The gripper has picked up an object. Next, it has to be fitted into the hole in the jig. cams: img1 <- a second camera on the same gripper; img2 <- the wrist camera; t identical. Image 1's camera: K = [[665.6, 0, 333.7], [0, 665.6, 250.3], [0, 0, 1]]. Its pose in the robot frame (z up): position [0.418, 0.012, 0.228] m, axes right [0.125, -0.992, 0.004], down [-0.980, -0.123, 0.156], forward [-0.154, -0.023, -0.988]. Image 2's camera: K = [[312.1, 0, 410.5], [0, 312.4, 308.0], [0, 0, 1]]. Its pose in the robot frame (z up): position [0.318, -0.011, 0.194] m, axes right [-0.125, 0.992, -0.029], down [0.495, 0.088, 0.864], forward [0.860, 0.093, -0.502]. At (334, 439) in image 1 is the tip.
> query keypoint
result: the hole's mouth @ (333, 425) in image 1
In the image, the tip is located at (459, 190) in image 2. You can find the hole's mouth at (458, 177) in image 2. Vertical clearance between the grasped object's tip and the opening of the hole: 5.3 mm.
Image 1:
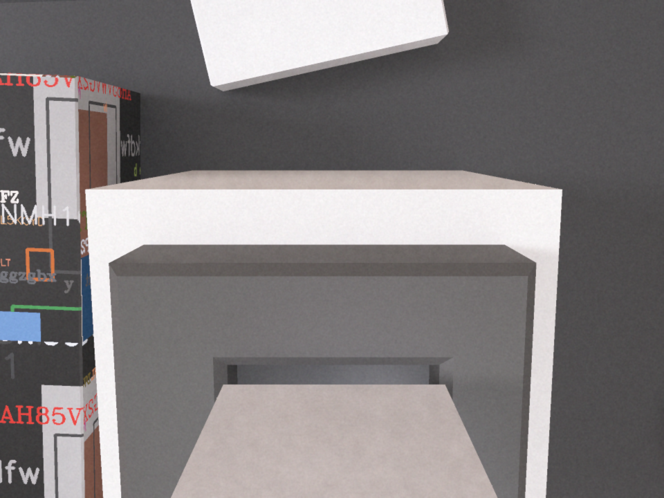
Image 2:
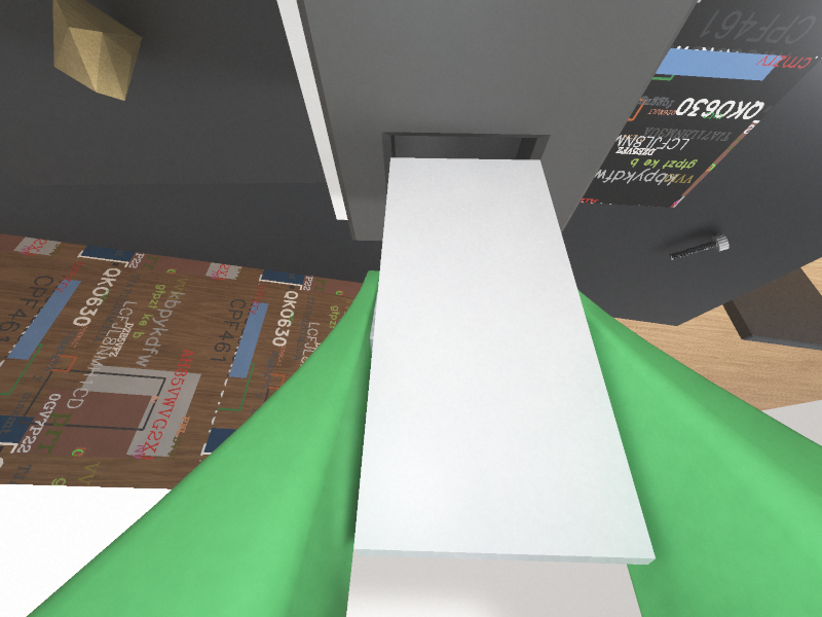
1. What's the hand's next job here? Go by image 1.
It's lined up and straight, so guide it straight in.
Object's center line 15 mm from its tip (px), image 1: (334, 486)
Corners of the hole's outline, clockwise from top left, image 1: (225, 368), (441, 368), (438, 480), (228, 481)
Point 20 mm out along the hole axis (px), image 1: (333, 485)
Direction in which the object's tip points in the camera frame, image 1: [0.00, -0.16, 0.99]
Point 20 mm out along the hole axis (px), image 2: (462, 231)
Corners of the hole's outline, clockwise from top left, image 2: (390, 140), (539, 142), (515, 207), (394, 205)
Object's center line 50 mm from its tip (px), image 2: (473, 375)
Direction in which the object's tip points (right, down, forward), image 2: [0.03, -0.86, 0.50]
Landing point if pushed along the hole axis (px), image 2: (458, 177)
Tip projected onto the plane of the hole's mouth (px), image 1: (334, 425)
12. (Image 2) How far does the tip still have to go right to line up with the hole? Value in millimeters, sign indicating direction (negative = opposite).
0.1
